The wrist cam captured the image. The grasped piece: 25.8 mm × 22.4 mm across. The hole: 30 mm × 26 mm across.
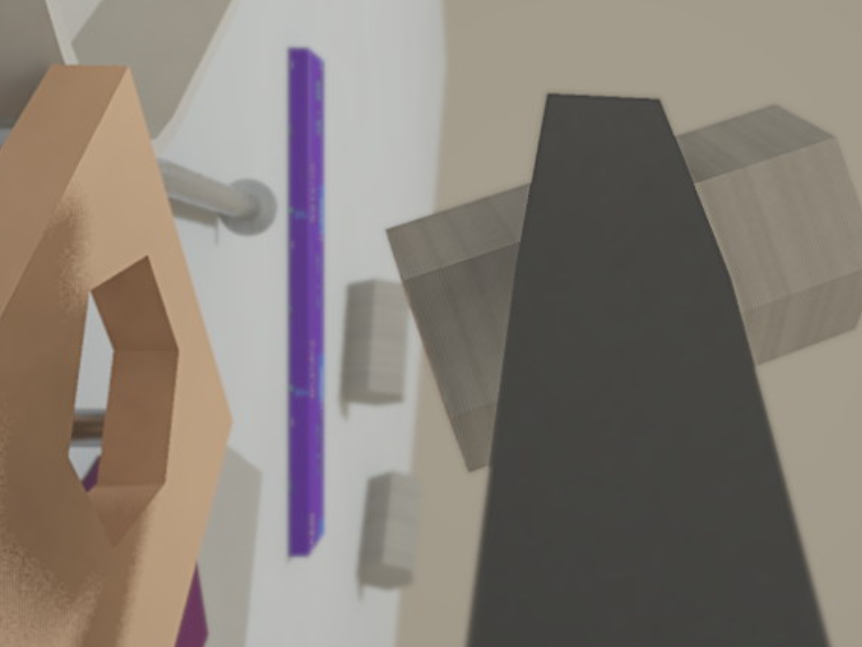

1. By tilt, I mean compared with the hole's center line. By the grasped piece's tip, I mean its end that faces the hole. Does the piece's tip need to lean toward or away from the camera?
It needs to lean away from the camera.
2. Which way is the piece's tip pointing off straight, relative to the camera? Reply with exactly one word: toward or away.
toward
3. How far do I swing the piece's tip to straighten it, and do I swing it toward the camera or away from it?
6°, away from the camera
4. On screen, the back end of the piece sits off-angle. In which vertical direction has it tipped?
Up
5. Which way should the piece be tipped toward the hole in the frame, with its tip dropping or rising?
rising
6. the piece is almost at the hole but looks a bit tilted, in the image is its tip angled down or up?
its tip is angled down.
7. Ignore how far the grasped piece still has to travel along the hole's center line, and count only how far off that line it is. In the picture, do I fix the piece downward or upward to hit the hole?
Fix it downward in the picture.
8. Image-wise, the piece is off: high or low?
High
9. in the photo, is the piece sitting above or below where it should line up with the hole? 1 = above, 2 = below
1
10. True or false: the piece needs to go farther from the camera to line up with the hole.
True
